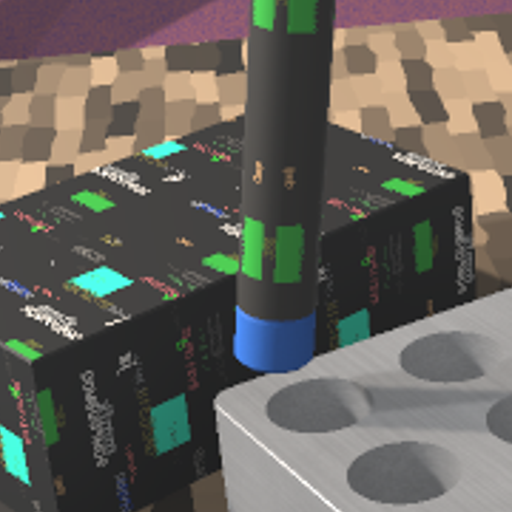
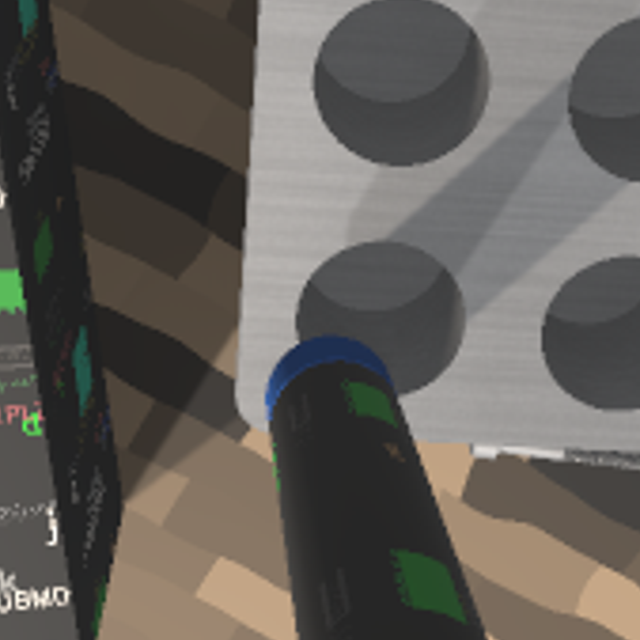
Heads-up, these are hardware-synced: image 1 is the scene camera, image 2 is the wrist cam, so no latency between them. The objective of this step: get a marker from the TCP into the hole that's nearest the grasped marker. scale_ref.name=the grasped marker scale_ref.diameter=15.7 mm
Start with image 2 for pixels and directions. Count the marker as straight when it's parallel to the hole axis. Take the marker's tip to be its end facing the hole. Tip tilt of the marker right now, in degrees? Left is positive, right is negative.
+4°
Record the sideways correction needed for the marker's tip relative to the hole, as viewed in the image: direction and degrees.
Right, 4°
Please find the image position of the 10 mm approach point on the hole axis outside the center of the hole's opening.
(384,351)
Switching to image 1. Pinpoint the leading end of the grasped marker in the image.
(273,357)
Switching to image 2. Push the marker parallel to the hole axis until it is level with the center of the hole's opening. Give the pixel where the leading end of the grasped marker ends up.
(328,361)
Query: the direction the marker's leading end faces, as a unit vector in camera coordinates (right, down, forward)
[-0.15, -0.18, 0.97]
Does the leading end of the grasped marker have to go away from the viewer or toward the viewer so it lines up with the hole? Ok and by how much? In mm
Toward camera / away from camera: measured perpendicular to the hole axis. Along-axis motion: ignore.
toward, 5.1 mm
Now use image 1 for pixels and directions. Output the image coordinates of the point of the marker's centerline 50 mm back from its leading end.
(286,124)
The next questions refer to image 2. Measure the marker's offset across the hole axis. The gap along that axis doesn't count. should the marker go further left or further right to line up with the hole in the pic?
further right
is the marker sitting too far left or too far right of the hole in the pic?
too far left
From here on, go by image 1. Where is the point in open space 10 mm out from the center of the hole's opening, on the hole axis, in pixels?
(315,361)
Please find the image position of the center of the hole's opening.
(319,404)
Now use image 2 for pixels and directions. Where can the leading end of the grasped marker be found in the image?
(329,394)
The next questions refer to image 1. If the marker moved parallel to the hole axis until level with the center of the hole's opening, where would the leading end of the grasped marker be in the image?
(278,401)
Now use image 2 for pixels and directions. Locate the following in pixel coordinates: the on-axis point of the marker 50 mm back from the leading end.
(367,546)
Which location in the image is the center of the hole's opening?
(381,321)
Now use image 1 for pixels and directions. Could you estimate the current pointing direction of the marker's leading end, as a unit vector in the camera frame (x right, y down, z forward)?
[-0.07, 0.89, 0.45]
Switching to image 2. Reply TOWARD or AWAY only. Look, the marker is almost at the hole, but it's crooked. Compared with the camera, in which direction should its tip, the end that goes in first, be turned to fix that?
TOWARD
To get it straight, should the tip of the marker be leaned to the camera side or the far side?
Lean it 7° to the camera side.
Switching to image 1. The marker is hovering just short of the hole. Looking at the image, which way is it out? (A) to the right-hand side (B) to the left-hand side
B
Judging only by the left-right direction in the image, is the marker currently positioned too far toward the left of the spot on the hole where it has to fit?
Yes
